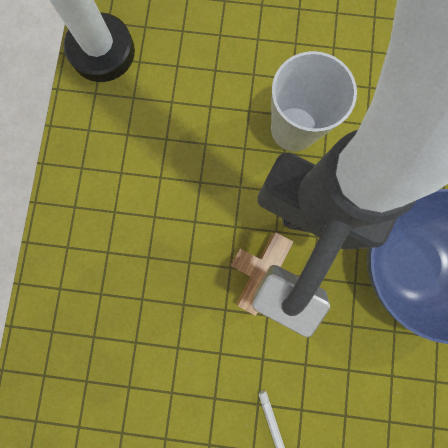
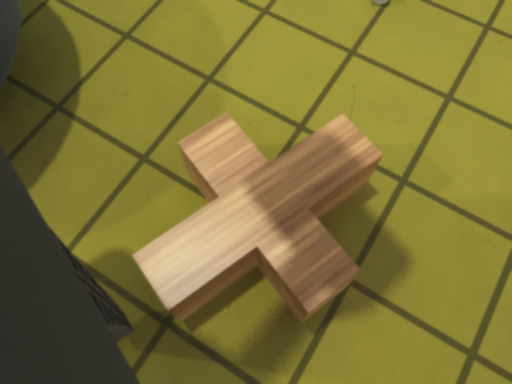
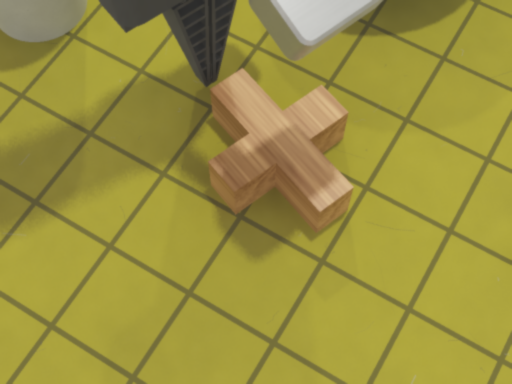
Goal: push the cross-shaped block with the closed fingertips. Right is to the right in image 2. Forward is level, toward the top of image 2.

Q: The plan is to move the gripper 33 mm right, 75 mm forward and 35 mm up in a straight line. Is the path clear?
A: No.
